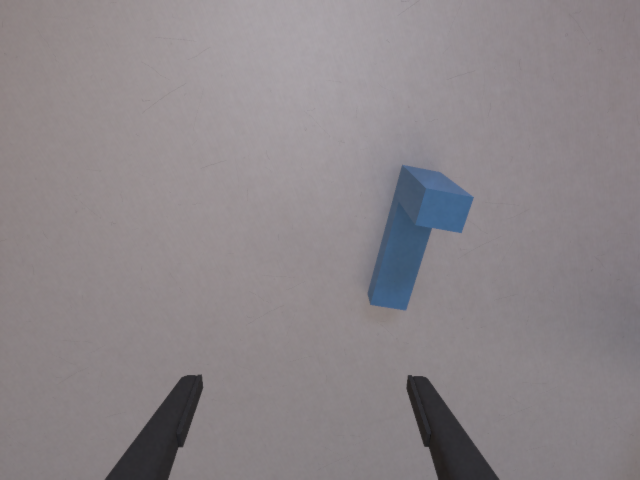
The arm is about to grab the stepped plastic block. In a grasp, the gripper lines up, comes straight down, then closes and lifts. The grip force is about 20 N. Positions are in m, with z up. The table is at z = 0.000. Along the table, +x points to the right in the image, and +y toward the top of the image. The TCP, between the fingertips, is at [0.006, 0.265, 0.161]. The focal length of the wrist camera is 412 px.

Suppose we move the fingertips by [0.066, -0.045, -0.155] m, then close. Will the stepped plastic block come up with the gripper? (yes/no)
yes

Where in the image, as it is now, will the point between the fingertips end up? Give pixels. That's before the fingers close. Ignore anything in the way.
[394, 287]

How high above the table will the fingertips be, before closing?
0.006 m
